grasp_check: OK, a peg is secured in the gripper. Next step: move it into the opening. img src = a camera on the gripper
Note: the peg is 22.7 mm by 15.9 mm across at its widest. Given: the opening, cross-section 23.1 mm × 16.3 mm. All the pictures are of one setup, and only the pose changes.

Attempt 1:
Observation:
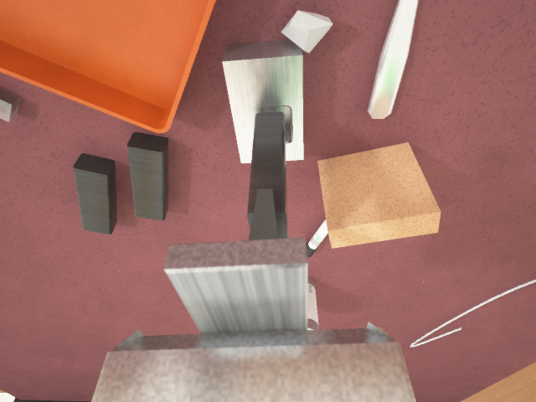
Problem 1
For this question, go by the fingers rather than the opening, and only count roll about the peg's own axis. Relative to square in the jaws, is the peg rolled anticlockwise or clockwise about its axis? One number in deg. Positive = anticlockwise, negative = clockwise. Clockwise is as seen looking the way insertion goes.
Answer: 0

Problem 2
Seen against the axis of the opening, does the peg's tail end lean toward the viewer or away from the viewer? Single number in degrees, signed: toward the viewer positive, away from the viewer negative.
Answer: -3

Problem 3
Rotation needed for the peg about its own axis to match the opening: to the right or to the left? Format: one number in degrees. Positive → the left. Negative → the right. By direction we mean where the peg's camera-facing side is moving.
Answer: 0

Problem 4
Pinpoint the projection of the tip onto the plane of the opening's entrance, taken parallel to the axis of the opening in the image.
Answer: x=270, y=127

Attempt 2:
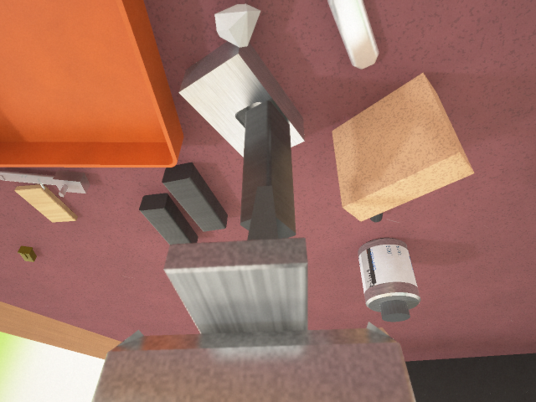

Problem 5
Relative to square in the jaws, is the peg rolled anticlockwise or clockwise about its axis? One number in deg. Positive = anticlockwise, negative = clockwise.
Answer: 29

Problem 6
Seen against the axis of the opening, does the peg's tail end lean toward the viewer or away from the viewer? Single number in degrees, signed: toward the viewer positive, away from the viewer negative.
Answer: -3

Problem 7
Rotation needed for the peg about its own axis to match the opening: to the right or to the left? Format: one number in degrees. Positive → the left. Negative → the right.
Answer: 0

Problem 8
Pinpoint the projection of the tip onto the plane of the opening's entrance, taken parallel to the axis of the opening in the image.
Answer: x=268, y=116

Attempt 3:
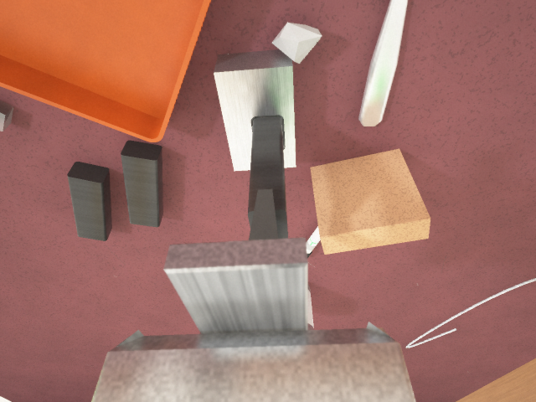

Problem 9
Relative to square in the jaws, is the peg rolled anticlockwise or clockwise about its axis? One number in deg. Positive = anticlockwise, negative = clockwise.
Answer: 0

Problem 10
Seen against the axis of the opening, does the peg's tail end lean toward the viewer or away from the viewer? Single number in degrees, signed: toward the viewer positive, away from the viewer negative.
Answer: 0

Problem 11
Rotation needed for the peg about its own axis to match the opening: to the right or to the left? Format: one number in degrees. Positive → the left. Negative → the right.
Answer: 0

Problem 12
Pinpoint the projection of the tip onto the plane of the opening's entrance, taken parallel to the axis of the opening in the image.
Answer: x=268, y=134

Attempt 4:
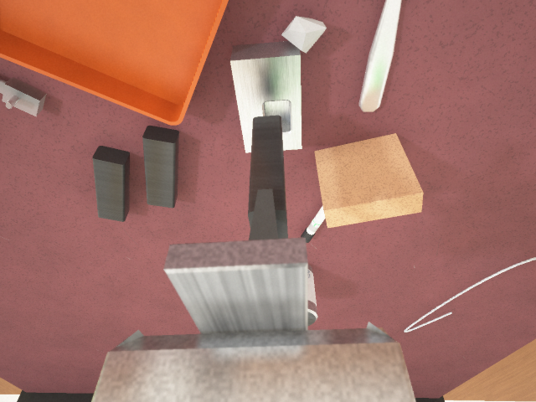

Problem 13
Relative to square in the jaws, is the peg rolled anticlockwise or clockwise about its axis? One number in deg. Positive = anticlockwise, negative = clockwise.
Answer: 0

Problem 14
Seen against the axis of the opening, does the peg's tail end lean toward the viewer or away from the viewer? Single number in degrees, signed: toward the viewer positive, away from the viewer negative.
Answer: -1

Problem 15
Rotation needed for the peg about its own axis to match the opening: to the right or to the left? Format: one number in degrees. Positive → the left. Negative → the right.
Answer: 0

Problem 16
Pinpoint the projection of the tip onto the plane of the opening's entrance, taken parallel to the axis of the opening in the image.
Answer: x=268, y=109
